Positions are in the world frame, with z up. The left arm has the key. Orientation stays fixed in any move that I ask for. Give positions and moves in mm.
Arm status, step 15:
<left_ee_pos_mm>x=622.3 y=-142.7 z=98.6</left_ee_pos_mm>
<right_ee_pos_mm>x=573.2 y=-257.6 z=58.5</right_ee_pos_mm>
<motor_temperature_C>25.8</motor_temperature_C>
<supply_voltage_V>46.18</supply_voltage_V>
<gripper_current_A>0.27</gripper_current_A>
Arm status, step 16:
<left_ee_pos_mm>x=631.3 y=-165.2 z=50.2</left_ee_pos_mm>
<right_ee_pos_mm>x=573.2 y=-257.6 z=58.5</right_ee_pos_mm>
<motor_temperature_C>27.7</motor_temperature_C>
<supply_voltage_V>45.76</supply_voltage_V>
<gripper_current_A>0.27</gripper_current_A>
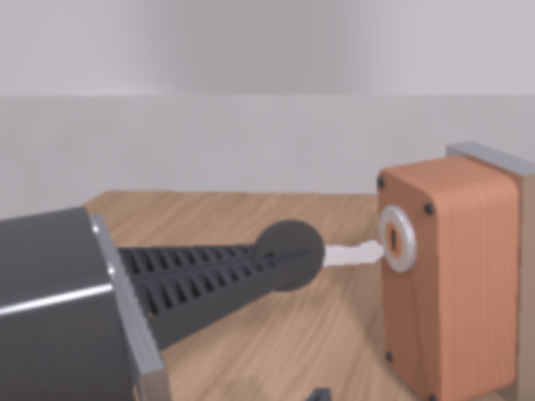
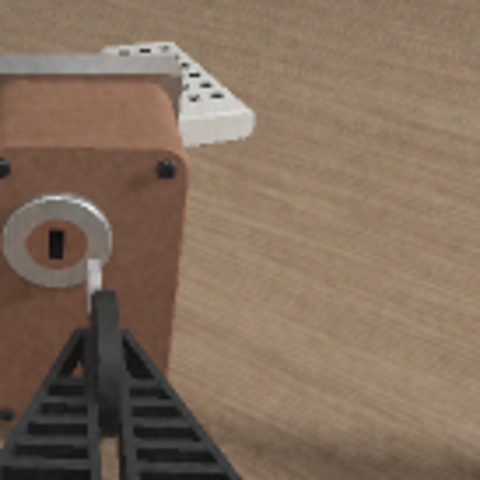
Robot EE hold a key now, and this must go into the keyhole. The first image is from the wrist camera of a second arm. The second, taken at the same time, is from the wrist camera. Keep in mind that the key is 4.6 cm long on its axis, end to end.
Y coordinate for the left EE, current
-165.2
